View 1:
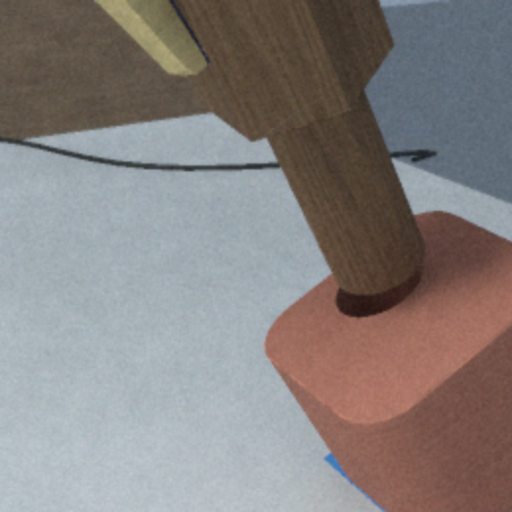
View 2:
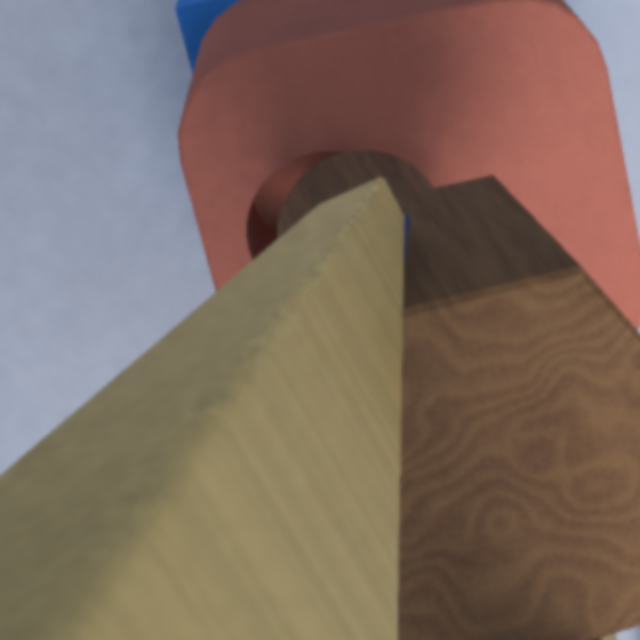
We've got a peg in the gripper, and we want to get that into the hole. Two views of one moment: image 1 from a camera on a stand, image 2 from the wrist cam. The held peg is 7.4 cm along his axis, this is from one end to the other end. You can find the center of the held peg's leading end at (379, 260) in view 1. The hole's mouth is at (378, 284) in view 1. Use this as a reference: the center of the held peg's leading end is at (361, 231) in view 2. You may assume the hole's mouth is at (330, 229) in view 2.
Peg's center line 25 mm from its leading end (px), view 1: (336, 161)
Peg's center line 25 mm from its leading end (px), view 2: (396, 293)
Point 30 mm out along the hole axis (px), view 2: (335, 319)
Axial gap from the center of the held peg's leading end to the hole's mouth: 7.1 mm
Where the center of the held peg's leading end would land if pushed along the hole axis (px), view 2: (359, 212)
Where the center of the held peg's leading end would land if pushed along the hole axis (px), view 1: (393, 286)
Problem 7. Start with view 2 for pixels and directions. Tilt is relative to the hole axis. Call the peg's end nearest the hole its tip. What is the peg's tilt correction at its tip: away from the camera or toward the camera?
The tip needs 3° toward the camera.
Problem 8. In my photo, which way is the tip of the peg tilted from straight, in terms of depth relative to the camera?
Away from the camera
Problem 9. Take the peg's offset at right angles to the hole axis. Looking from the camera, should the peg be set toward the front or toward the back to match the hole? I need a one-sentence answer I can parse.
It should be set toward the back.
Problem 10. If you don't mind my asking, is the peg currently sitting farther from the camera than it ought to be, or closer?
closer
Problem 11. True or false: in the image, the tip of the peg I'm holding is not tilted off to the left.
False
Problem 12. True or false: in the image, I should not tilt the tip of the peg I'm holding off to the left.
True
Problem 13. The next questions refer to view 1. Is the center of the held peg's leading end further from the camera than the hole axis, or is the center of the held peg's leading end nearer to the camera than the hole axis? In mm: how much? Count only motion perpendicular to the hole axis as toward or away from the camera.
3.3 mm nearer
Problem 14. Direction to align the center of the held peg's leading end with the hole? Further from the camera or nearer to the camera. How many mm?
3.3 mm further
